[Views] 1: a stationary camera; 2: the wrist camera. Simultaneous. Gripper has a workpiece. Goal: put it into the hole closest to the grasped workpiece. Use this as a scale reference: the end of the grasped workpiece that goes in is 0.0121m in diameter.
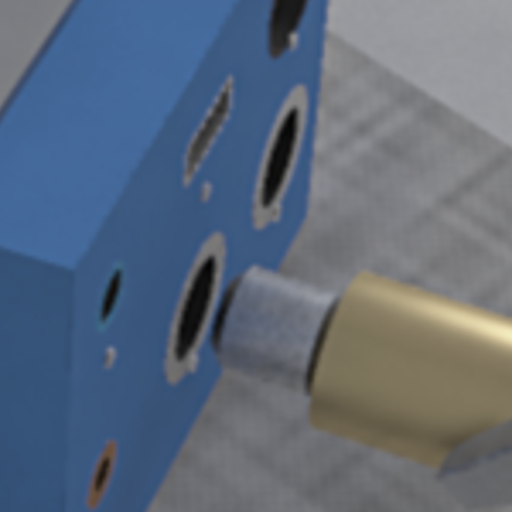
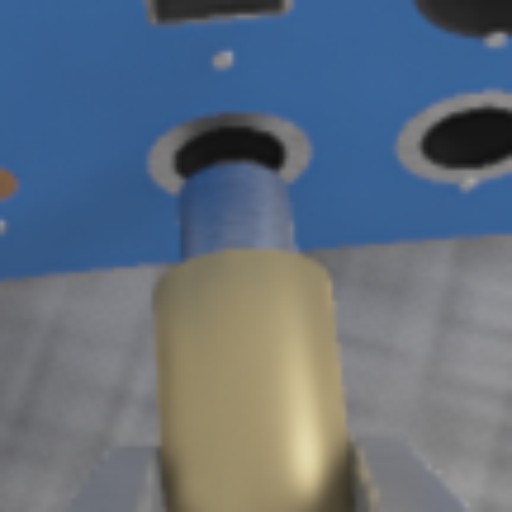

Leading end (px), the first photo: (224, 312)
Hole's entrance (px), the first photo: (195, 308)
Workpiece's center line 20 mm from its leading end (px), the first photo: (388, 365)
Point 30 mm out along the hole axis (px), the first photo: (443, 385)
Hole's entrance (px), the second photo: (229, 158)
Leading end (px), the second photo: (232, 181)
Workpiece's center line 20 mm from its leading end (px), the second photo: (246, 343)
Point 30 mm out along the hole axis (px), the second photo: (256, 403)
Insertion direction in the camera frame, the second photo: [-0.07, -0.93, 0.36]
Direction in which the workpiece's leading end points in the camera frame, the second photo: [-0.05, -0.93, 0.36]
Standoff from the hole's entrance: 4 mm
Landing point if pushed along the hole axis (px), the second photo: (229, 154)
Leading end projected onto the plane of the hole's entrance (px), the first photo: (195, 303)
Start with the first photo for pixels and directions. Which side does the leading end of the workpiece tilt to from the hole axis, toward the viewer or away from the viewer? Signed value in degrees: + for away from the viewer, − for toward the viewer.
+1
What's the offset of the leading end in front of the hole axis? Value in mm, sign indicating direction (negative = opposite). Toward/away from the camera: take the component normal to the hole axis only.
+1
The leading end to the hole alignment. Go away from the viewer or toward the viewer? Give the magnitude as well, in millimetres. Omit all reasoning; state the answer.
1 mm away
